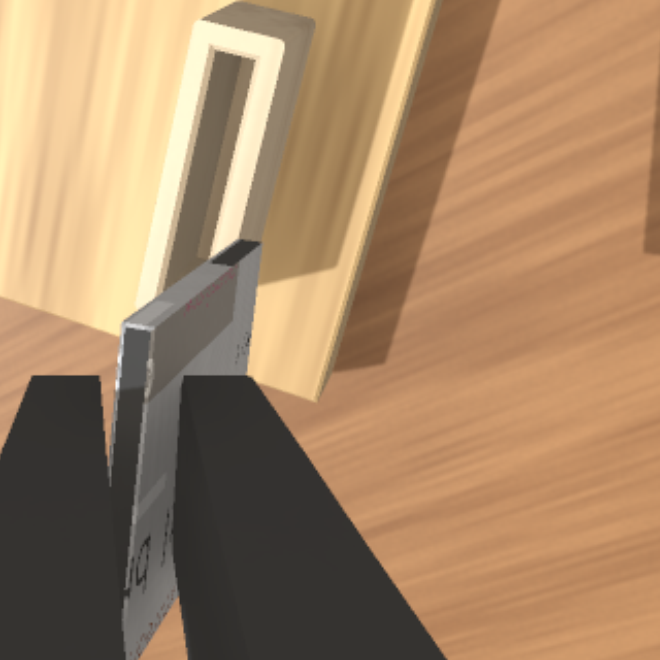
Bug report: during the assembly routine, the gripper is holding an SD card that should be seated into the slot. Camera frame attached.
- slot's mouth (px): (205, 183)
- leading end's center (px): (234, 379)
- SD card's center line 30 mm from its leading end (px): (128, 503)
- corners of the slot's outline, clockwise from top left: (214, 50), (254, 60), (196, 306), (160, 294)
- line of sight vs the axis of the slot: 22°
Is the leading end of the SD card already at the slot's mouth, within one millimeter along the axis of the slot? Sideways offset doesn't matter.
no
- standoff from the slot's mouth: 22 mm
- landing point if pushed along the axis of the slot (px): (292, 293)
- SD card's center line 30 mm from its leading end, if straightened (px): (109, 563)
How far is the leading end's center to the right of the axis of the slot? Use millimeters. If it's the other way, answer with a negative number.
10
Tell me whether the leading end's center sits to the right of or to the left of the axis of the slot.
right
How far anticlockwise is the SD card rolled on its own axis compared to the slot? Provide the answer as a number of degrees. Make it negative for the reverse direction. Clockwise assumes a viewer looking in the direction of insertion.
9
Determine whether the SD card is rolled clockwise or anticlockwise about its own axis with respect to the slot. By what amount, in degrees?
anticlockwise, 9°
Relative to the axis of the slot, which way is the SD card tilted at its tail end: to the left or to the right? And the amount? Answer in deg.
right, 2°
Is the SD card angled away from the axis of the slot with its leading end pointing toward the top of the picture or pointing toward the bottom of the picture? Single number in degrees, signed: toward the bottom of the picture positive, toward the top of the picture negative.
9
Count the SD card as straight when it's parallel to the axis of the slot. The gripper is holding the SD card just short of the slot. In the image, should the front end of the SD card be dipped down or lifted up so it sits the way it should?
up
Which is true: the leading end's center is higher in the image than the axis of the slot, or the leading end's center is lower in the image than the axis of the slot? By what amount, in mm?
lower, 10 mm
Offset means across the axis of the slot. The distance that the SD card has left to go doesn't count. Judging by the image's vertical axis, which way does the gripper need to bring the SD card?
Up
